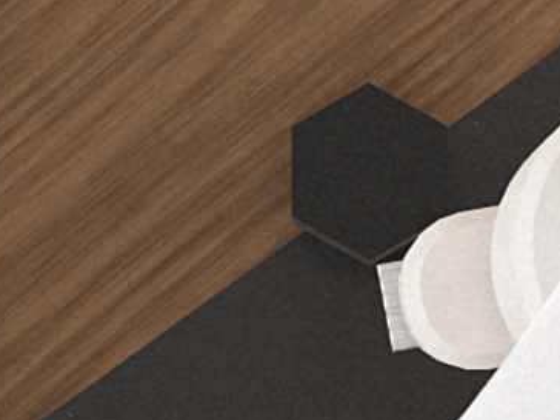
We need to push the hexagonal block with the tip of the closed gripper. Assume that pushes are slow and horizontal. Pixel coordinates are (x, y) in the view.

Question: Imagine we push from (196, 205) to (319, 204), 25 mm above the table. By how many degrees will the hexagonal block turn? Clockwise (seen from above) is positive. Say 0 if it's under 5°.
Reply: -13

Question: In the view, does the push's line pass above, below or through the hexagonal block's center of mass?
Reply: Below it

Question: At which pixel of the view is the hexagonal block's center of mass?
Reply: (368, 177)

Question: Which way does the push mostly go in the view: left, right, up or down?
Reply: right
